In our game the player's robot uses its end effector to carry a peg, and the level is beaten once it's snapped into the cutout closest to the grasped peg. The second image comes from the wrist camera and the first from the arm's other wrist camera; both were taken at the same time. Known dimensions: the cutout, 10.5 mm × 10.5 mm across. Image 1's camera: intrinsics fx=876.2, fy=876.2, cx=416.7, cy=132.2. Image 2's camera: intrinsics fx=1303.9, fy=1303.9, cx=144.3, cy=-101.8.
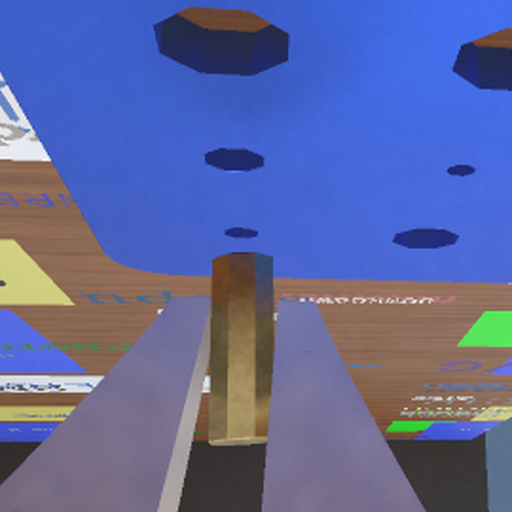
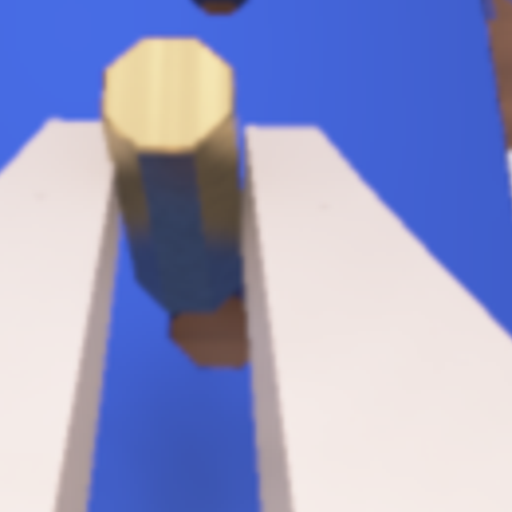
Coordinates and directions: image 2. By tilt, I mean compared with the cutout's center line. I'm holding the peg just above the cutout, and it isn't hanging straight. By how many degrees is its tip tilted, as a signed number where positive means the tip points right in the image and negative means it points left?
3°
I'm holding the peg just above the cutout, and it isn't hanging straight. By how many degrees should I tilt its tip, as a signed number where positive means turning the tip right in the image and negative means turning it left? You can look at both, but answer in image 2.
-3°
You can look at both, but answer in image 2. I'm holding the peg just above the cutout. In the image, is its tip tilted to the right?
Yes
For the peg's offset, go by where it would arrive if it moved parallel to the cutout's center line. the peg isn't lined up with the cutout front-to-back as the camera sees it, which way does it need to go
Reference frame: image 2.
back, away from the camera
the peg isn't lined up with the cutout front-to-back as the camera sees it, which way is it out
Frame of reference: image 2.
forward, toward the camera
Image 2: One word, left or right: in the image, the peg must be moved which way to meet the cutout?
right
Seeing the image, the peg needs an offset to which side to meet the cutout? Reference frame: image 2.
The right
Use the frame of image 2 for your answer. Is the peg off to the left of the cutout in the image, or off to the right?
It's off to the left.
